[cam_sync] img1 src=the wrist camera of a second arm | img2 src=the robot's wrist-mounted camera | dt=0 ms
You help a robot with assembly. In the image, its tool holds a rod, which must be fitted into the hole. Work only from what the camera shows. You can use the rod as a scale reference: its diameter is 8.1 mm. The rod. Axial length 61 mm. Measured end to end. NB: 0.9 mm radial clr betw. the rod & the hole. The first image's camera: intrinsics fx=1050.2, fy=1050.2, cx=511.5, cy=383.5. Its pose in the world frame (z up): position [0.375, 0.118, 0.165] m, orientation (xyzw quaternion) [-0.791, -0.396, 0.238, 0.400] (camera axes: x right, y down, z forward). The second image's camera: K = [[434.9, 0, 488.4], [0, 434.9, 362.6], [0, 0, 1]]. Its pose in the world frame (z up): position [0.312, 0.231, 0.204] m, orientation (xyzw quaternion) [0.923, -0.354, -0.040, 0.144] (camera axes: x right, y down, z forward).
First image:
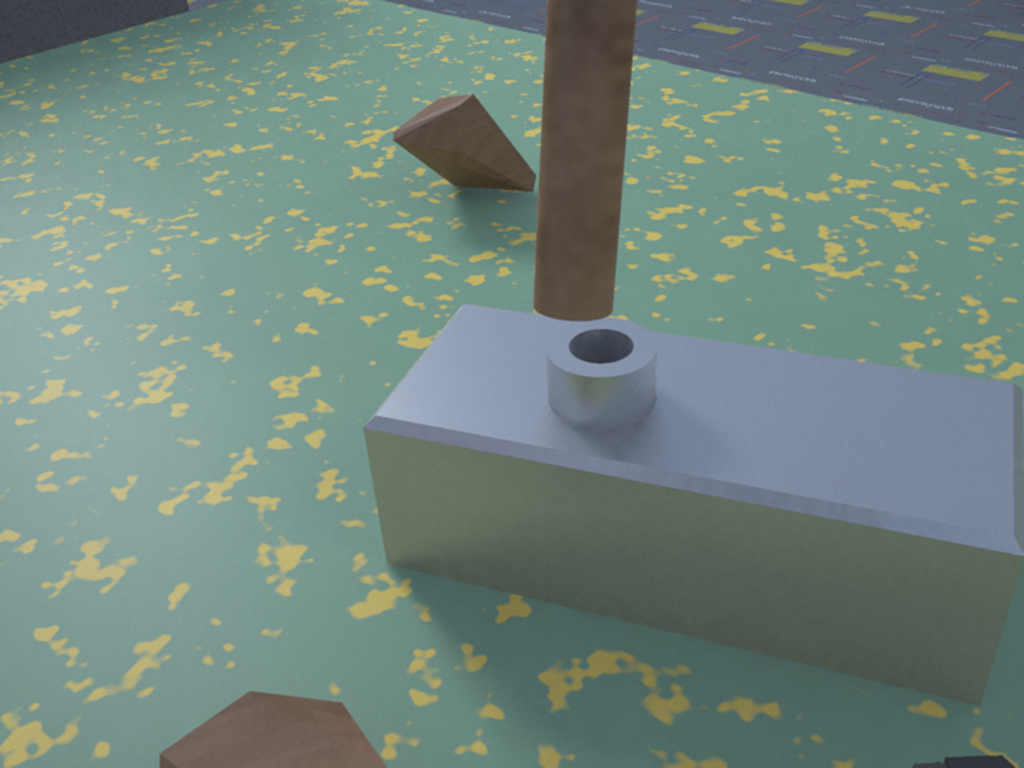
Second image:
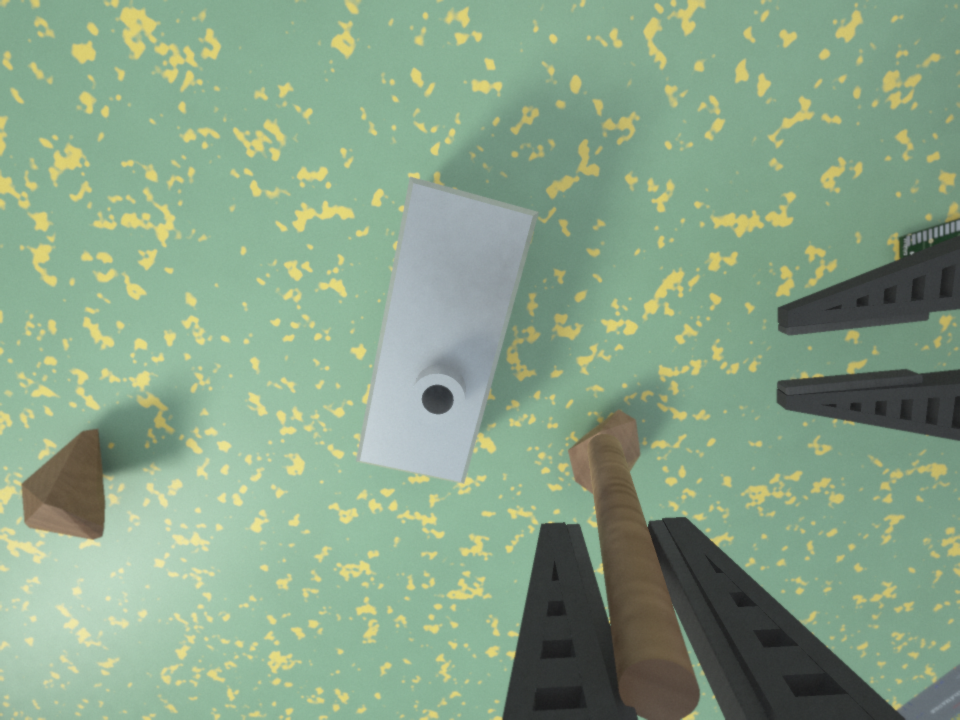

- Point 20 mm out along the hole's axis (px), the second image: (431, 428)
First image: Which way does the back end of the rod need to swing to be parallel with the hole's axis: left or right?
Left
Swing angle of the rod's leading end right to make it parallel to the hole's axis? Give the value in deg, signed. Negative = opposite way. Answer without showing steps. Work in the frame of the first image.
5
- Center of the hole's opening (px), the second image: (437, 399)
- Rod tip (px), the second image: (604, 449)
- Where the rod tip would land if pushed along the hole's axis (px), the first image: (580, 539)
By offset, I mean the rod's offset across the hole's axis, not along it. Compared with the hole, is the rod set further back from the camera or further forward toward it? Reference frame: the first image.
Further forward
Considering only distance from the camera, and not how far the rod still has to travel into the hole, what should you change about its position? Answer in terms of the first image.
Move it farther from the camera
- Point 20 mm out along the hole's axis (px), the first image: (599, 225)
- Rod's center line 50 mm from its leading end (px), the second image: (640, 609)
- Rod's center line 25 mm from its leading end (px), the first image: (589, 49)
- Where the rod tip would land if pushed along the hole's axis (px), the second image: (575, 399)
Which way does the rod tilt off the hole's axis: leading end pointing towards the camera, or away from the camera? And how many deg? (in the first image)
Towards, 11°
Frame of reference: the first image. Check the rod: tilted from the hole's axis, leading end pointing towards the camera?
Yes
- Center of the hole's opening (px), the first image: (601, 345)
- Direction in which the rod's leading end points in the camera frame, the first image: [-0.04, 0.91, 0.41]
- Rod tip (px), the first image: (573, 307)
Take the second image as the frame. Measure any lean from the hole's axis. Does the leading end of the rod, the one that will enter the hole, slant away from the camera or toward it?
away
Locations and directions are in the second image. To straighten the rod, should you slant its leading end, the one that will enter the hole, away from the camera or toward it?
toward
